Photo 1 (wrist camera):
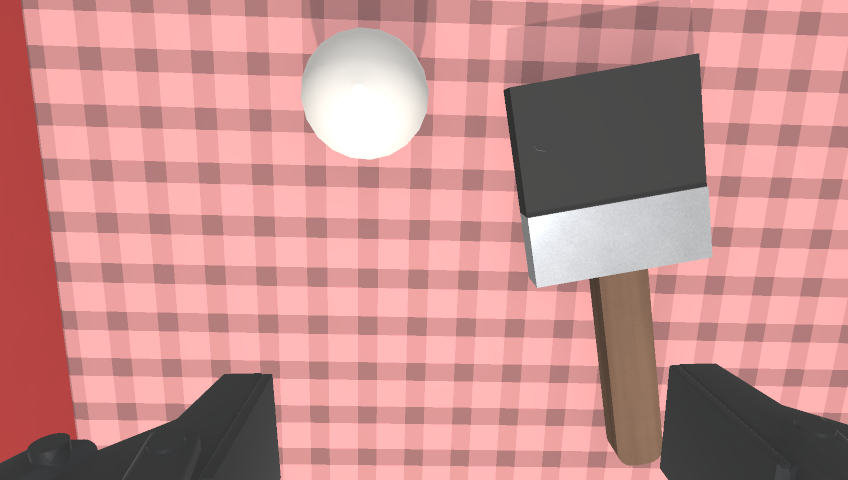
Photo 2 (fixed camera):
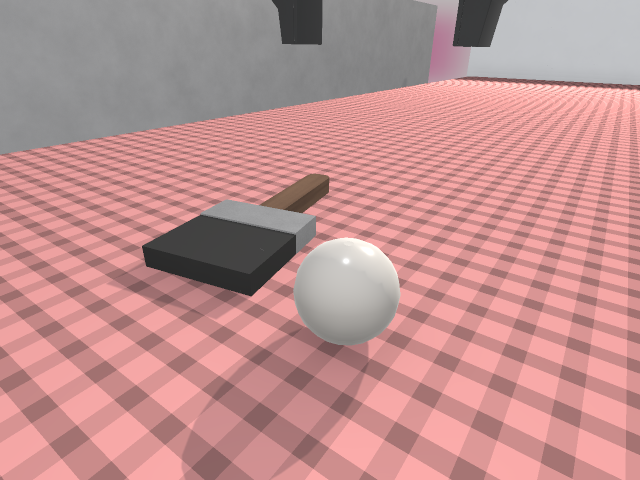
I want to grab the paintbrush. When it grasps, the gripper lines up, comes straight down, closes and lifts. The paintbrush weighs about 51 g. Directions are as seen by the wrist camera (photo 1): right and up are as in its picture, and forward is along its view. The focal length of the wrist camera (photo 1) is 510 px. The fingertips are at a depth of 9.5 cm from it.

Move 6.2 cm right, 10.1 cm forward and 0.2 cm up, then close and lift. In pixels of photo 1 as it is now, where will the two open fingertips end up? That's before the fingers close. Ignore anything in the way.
[515, 323] and [702, 320]

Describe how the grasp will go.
It's held firmly, and lifts cleanly.

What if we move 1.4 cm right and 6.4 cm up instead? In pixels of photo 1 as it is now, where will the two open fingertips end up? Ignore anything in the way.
[354, 79] and [739, 74]

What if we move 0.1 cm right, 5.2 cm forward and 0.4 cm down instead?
[332, 374] and [582, 369]

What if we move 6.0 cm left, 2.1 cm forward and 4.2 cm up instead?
[38, 206] and [359, 201]
